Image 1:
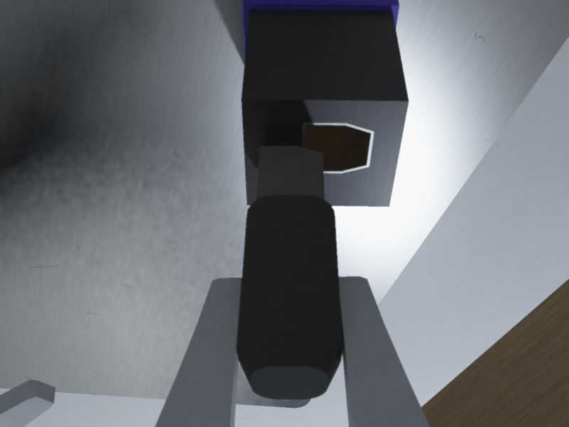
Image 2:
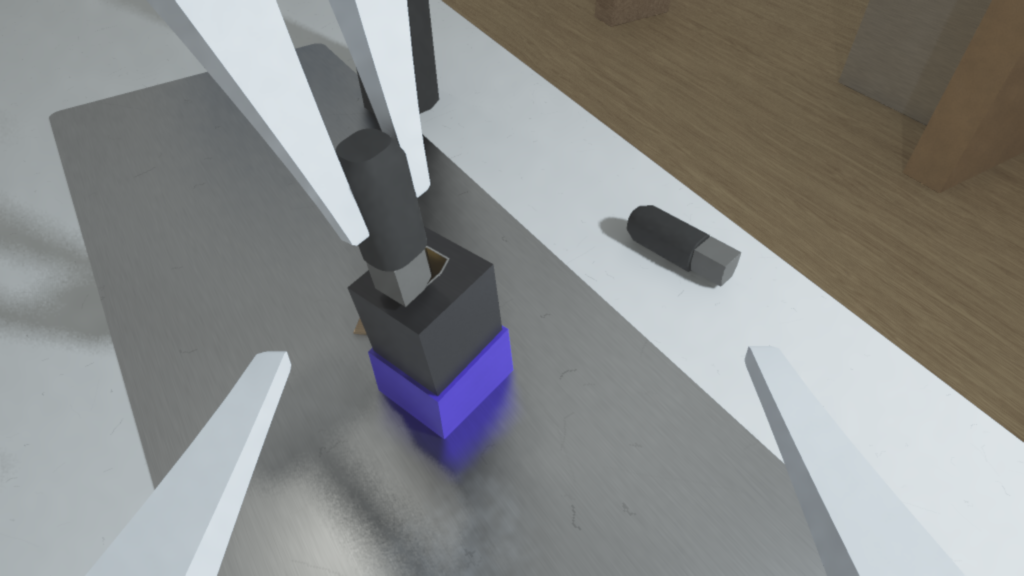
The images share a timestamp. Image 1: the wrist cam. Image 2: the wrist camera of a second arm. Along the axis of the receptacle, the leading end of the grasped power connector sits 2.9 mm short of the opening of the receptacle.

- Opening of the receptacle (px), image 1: (336, 149)
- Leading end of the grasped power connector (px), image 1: (291, 167)
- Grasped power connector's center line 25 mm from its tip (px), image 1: (290, 247)
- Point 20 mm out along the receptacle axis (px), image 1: (340, 210)
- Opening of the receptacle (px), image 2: (422, 266)
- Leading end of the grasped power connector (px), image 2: (405, 284)
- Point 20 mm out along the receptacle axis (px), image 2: (411, 225)
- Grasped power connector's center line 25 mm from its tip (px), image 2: (389, 230)
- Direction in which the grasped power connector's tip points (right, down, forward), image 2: [0.07, 0.65, 0.76]
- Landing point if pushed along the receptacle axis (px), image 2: (407, 289)
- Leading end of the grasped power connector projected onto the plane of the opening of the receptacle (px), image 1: (291, 159)
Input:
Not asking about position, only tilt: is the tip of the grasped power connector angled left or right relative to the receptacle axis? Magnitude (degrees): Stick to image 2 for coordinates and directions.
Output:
0°
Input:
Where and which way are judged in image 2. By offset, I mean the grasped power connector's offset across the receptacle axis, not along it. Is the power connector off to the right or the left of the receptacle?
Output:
It's off to the left.
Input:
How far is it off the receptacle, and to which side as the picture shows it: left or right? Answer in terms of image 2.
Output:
7.0 mm to the left
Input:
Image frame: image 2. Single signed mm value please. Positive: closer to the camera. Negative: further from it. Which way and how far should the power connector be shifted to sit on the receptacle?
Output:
-9.0
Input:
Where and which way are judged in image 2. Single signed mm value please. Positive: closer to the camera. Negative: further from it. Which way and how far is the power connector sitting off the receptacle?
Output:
9.0
